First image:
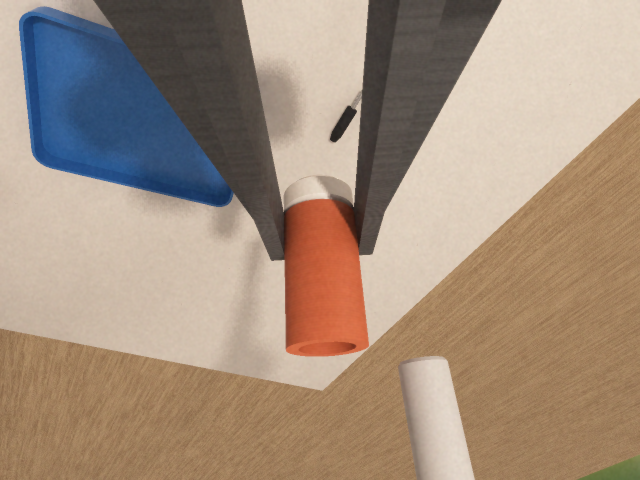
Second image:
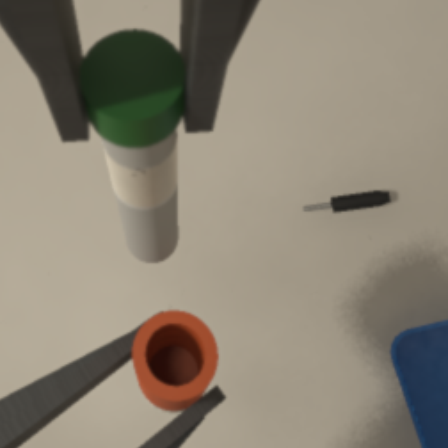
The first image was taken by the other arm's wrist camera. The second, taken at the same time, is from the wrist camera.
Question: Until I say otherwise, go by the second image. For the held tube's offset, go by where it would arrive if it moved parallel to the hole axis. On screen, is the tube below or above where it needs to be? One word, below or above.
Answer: above
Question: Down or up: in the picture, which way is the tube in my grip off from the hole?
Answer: up
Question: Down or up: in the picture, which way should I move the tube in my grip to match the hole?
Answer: down
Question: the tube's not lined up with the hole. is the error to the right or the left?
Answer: to the left
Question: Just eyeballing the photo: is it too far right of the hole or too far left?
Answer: It's too far left.
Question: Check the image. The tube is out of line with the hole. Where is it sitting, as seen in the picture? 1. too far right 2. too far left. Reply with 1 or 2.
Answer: 2
